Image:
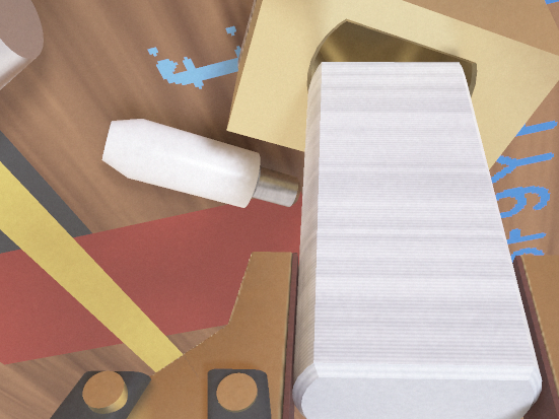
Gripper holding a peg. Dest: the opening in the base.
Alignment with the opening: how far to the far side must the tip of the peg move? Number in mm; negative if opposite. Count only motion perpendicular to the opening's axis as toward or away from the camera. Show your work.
Tip at [386, 98], opening at [390, 84]
Gap along the axis ≈ 1.2 mm
Pushed straight in, it lands at [385, 94]
Its miss has a component of 9.4 px to the far side
Scale that way ≈ 4.3 px/mm
Offset = 9.4 / 4.3 = 2.2 mm
=> -2.2
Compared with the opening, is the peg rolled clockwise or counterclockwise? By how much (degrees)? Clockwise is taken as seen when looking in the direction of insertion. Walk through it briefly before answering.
Across its tip, its midline runs from [314, 97] to [458, 98]
Matched to the opening, that would run from [318, 77] to [449, 118]
So it's rolled about 19° counterclockwise
=> counterclockwise, 19°
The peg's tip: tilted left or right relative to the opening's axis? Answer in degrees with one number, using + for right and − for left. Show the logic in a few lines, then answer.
Tip at [386, 98]
50 mm back along its center line: [406, 312]
If it were straight, that would be at [406, 312]
The difference has a component of 0.0 px left
At about 7.19 px/mm, that's 0.0 / 7.19 = 0.0 mm
Its tail end leans asin(0.0 / 50) = 0° that way
=> 0
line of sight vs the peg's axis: 36°
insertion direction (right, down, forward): [0.02, -0.77, 0.64]
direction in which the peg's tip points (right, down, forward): [0.02, -0.77, 0.64]
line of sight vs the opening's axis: 35°
